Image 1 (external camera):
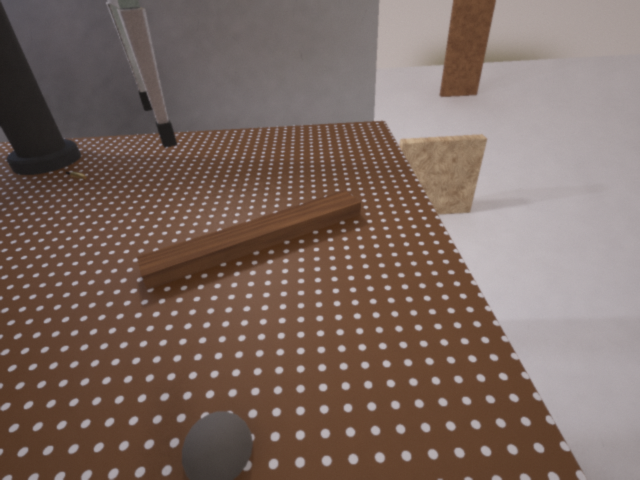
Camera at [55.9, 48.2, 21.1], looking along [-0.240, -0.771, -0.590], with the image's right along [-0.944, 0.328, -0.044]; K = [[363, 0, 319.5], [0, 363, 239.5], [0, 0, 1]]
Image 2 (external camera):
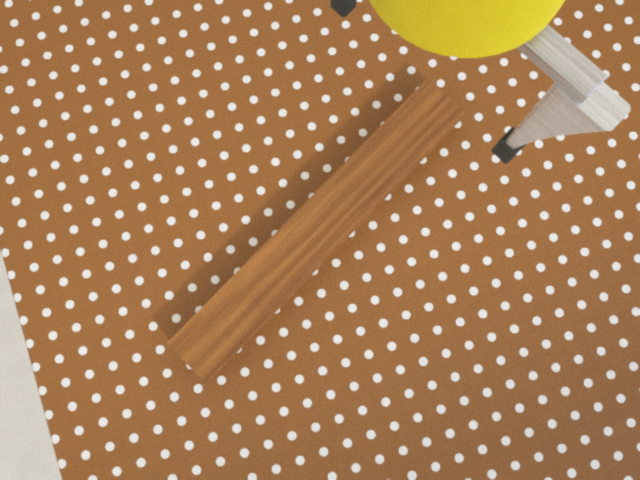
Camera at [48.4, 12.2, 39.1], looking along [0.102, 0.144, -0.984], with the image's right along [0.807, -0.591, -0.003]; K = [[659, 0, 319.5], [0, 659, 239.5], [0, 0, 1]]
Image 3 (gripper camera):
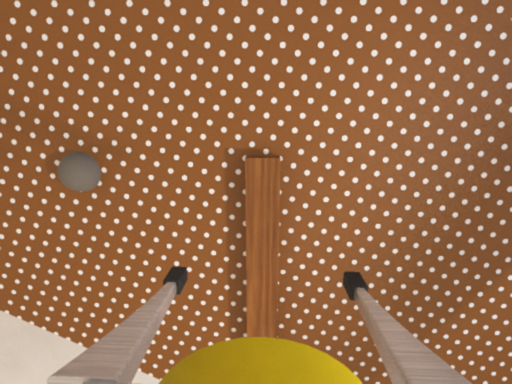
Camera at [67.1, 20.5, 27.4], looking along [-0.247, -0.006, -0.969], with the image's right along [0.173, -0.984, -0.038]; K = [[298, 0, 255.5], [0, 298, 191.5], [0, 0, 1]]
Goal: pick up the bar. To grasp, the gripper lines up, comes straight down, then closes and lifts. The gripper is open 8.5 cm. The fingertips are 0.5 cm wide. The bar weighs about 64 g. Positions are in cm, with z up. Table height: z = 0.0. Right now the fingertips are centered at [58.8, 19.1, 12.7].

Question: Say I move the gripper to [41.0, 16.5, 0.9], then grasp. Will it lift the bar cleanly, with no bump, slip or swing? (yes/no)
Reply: no

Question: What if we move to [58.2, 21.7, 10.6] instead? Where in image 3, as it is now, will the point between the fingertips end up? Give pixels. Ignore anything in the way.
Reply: [222, 258]

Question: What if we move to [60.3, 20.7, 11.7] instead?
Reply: [241, 238]

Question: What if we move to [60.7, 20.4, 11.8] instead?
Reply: [248, 233]

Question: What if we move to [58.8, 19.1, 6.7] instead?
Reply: [265, 234]
